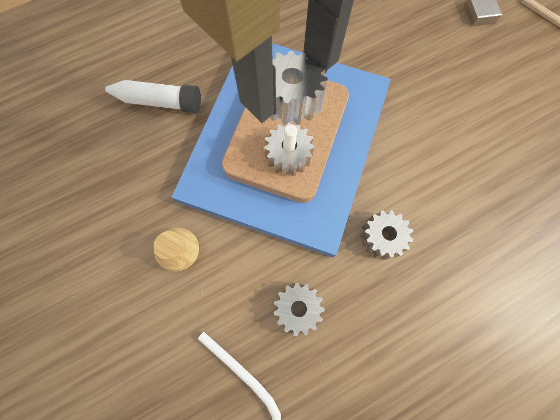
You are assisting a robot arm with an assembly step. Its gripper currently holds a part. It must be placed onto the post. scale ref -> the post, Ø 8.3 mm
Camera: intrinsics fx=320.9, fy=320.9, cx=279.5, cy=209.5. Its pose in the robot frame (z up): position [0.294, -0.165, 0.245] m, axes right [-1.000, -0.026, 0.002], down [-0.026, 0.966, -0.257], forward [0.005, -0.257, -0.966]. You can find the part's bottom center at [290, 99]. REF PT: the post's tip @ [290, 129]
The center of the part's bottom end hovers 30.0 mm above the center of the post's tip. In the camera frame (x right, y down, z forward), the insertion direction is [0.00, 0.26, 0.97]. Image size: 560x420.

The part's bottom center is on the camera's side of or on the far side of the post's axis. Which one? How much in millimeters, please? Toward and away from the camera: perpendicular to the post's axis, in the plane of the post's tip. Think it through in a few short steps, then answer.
Bottom at [290, 99], post at [290, 129]
Gap along the axis ≈ 30.0 mm
Pushed straight on, it lands at [288, 127]
Its miss has a component of 1.8 px away from the camera
Scale that way ≈ 1.43 px/mm
Offset = 1.8 / 1.43 = 1.3 mm
Answer: Far side, 1.3 mm
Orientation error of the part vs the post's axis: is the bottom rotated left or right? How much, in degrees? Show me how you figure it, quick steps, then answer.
Bottom at [290, 99]
10 mm back along its center line: [291, 85]
If it were straight, that would be at [291, 87]
The difference has a component of 0.4 px right
At about 1.96 px/mm, that's 0.4 / 1.96 = 0.2 mm
Its top leans asin(0.2 / 10) = 1° that way, so its bottom points left
Answer: Left, 1°
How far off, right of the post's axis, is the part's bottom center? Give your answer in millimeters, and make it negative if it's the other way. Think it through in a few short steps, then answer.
Bottom at [290, 99], post at [290, 129]
Gap along the axis ≈ 30.0 mm
Pushed straight on, it lands at [288, 127]
Its miss has a component of 1.7 px left
Scale that way ≈ 1.59 px/mm
Offset = 1.7 / 1.59 = 1.1 mm
Answer: -1.1
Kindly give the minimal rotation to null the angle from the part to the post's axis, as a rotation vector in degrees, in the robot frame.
[-9, 2, 0]
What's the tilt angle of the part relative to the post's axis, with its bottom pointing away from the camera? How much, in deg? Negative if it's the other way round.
-9
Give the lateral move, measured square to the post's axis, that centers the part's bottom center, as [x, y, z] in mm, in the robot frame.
[-1.0, 1.3, 0.0]
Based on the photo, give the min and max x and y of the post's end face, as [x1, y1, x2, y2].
[285, 124, 295, 134]
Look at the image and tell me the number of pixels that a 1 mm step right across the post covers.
1.6
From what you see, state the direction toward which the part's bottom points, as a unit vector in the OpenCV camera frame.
[-0.03, 0.40, 0.91]
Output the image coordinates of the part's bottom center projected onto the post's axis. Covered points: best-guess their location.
[292, 101]
